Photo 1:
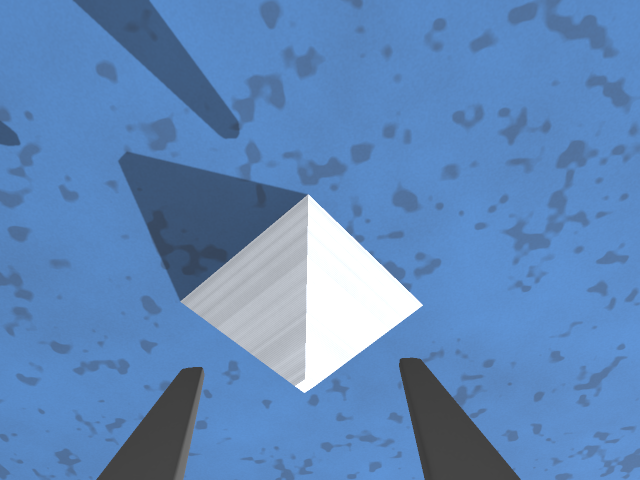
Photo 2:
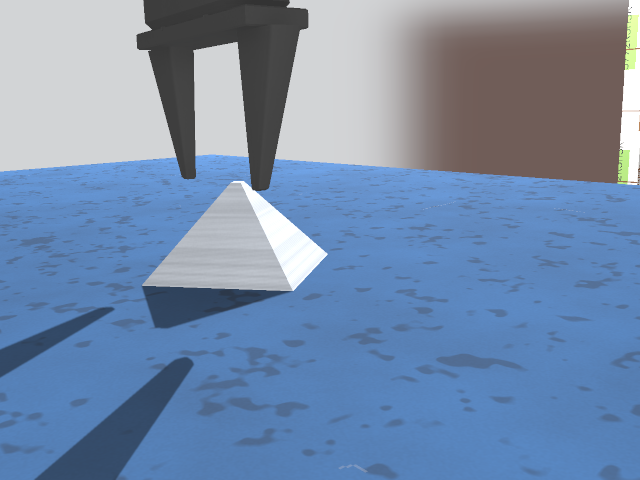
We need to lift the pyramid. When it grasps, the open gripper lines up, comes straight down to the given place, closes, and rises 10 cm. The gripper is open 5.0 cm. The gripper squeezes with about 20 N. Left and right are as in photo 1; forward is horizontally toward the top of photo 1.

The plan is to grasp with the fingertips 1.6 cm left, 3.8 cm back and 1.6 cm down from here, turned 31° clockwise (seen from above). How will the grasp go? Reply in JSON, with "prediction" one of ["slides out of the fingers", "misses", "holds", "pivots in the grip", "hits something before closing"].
{"prediction": "misses"}
